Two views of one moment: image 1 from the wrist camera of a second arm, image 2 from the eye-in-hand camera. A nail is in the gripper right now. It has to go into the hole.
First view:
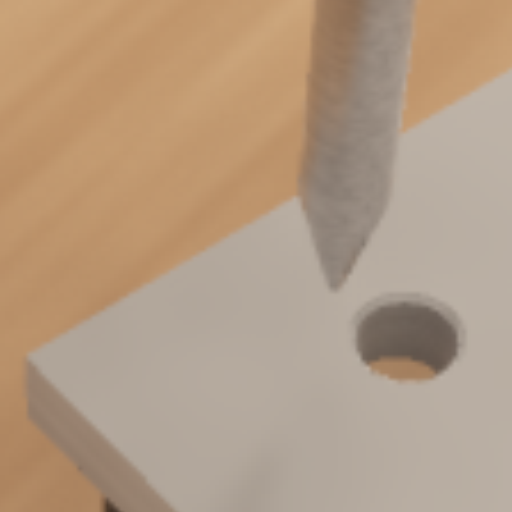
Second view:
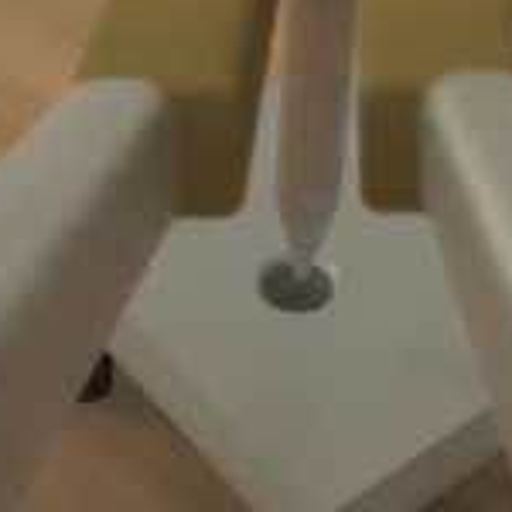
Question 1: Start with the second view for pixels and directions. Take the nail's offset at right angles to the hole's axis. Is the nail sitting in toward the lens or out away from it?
in
